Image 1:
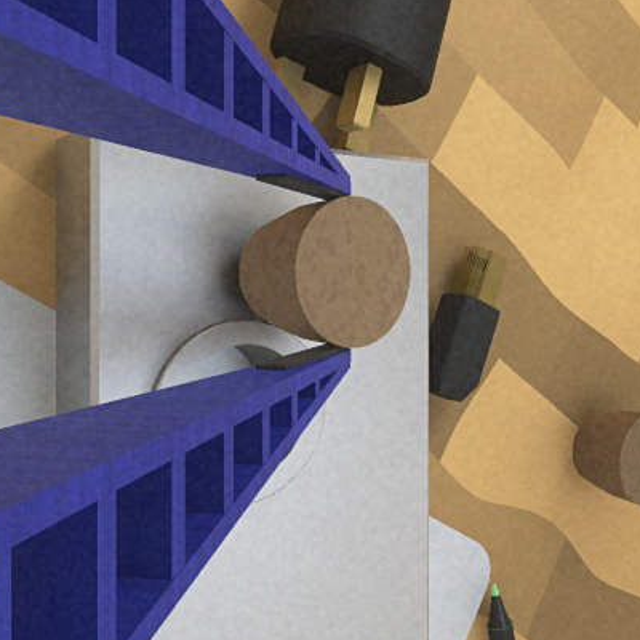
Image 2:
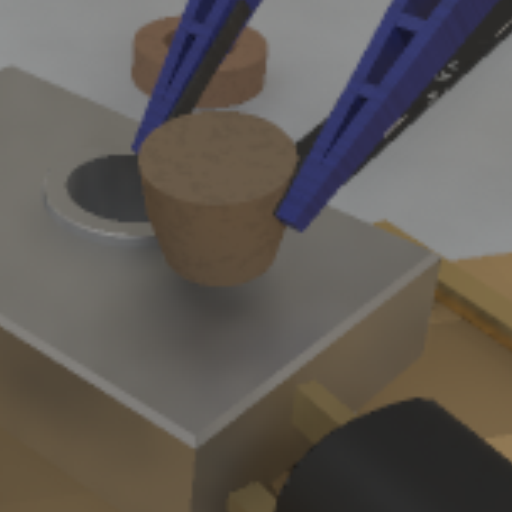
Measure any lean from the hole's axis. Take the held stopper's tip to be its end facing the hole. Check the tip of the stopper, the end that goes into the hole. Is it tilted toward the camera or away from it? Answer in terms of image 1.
Toward the camera
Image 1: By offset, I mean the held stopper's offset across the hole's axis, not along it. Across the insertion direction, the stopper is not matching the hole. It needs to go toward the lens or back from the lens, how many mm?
Toward the lens, 3 mm.
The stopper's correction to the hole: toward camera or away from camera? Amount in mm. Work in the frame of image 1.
Toward camera, 3 mm.
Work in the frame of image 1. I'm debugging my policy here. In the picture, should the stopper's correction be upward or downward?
Downward
